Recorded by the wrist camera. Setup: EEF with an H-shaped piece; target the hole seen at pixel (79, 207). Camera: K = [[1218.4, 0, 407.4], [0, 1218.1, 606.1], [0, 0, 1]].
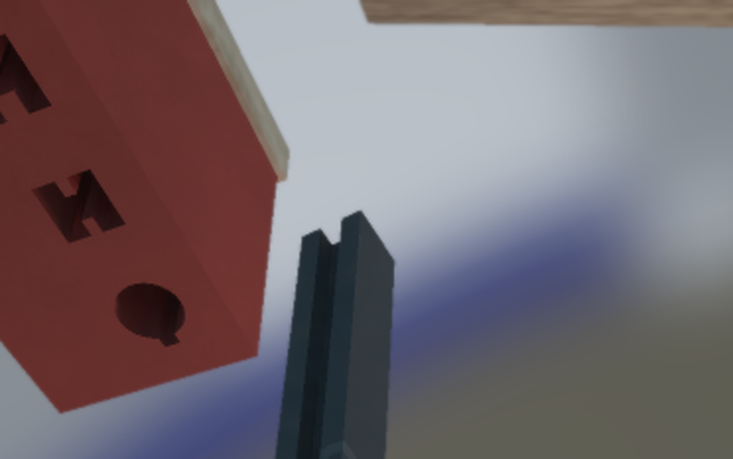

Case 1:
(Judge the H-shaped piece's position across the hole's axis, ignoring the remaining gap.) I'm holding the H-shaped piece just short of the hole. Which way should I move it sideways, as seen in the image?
Left.
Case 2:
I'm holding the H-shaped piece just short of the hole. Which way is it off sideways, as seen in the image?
Right.
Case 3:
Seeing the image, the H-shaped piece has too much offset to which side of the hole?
The right
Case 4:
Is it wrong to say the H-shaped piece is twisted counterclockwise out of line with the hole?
No
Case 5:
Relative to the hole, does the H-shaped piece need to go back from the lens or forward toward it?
Back from the lens, 22.4 mm.
